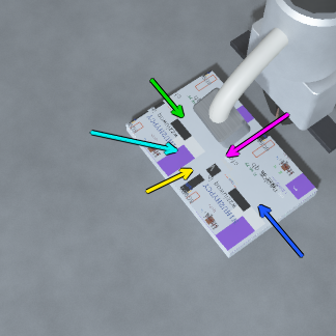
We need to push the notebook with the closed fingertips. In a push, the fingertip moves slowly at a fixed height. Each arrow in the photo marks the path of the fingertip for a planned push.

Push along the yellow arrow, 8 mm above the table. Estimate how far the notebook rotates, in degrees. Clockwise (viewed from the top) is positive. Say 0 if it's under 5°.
0
